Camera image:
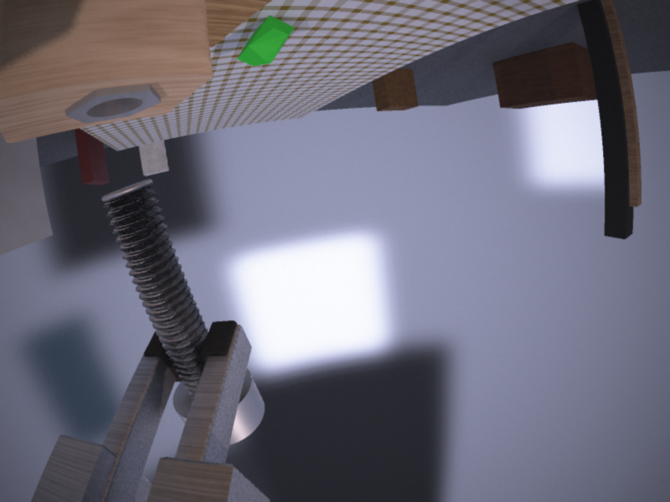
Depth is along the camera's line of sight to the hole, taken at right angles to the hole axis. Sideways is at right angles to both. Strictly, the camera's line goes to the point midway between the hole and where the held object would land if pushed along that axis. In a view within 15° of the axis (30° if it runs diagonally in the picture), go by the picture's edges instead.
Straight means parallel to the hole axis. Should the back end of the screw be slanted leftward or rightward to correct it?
It should be slanted leftward.

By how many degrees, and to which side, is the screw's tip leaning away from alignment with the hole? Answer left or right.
7 degrees, left

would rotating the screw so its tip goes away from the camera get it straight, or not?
yes

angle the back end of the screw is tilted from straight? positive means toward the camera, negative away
-5°

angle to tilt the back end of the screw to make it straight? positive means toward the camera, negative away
+5°
